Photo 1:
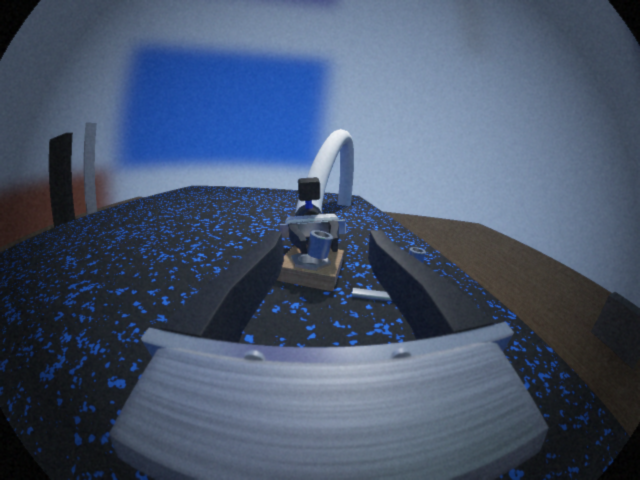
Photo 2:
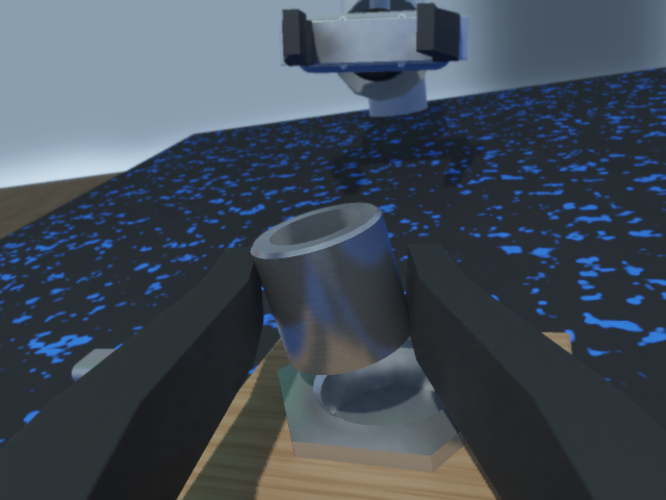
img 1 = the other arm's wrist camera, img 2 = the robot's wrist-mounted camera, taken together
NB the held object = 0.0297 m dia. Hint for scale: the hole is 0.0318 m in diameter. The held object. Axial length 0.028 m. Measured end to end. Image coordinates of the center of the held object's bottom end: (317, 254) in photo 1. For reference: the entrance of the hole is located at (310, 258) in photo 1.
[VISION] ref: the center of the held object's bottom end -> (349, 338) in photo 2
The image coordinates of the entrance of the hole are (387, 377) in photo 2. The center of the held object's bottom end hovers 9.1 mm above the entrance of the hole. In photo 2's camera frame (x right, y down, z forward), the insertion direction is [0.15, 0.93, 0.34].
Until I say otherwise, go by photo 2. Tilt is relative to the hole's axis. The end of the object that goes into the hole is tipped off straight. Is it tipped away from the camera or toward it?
toward

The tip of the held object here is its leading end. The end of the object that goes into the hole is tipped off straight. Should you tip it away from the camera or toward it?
away

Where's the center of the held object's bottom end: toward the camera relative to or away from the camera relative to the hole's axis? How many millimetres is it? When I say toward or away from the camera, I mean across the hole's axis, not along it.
4.3 mm away

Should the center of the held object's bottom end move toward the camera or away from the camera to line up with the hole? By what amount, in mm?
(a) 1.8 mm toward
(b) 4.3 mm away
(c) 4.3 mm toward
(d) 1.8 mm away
c

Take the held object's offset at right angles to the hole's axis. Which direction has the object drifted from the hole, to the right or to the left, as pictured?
It has drifted to the left.

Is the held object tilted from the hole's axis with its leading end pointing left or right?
Right

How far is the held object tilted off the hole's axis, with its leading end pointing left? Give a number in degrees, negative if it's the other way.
-8
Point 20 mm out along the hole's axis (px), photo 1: (311, 244)
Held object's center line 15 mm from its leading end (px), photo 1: (319, 243)
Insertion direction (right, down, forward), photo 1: [-0.09, 0.95, 0.29]
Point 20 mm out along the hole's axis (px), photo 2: (377, 298)
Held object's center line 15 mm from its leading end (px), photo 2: (331, 280)
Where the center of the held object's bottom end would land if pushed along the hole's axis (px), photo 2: (354, 372)
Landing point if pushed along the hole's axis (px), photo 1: (316, 260)
